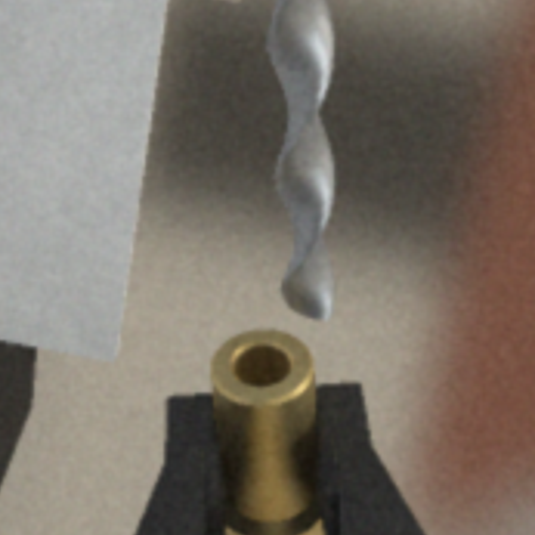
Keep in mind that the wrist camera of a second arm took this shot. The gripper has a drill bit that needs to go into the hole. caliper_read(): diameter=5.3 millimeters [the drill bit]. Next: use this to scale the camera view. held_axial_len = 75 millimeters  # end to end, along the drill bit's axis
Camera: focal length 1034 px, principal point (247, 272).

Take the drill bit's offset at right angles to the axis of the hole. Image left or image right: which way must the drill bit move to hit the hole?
Image left

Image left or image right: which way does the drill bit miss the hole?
Image right
